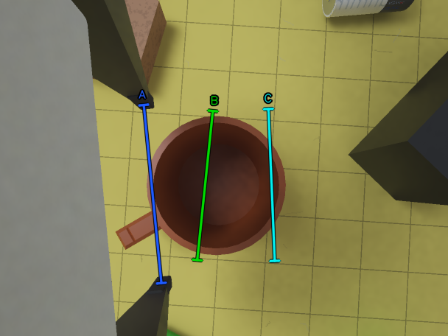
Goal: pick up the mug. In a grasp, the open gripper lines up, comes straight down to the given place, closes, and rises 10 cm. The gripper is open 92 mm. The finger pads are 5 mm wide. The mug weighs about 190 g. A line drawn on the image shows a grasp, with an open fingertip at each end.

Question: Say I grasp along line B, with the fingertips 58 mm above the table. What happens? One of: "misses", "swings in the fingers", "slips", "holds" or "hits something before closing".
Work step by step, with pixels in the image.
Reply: Open fingertips: (197, 260) and (212, 110)
Way in: clear.
The fingers overlap it by 24 mm from their tips.
Width at the pads: 71 mm
Once gripped, the pads press on it about 10° from head-on.
Weight: about 190 g
Center of mass: (210, 189), 4 mm horizontally from the middle of where it's gripped
The pads can hold that.
Answer: holds
